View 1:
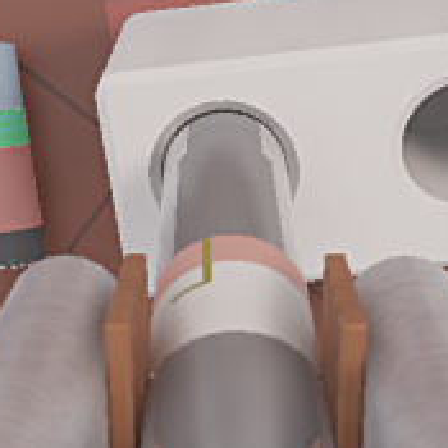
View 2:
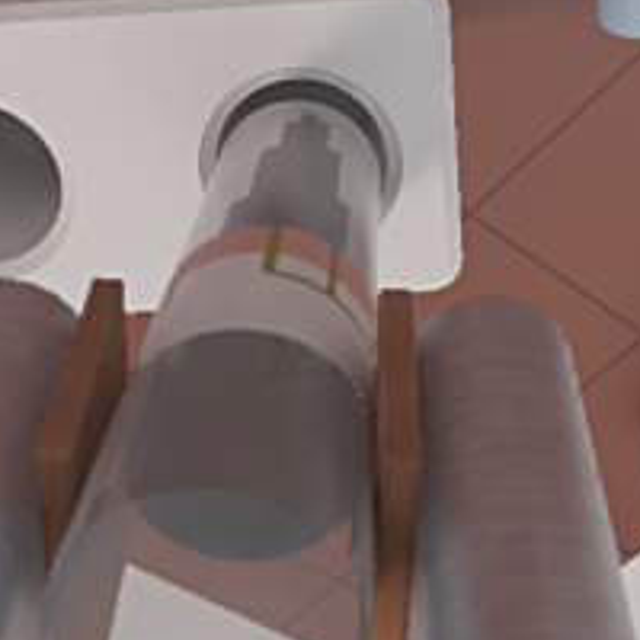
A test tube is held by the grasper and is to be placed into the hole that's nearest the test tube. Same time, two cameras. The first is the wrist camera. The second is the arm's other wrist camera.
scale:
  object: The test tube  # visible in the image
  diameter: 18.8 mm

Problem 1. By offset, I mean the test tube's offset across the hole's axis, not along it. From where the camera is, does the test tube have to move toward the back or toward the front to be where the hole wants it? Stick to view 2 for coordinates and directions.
front

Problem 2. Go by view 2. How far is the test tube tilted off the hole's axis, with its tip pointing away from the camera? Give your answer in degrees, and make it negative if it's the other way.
2.6

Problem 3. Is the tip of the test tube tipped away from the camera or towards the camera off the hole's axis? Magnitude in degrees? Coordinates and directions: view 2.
Away, 2.6°

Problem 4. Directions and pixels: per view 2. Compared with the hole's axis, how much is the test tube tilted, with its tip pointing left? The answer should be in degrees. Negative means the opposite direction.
-1.6

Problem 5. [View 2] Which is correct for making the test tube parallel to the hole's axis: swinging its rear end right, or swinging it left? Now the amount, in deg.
Right, 1.6°
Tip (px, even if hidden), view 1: (225, 168)
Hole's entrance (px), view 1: (224, 174)
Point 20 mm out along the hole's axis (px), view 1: (222, 221)
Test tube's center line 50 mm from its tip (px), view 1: (231, 326)
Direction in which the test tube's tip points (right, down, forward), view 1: [-0.02, -0.47, 0.88]
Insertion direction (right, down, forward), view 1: [0.00, -0.43, 0.90]
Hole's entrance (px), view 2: (301, 166)
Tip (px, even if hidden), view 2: (299, 178)
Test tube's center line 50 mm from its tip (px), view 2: (264, 351)
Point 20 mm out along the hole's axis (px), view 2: (294, 230)
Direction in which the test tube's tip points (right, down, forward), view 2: [-0.03, -0.38, 0.92]
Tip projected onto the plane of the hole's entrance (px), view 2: (299, 176)
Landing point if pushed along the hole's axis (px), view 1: (225, 167)
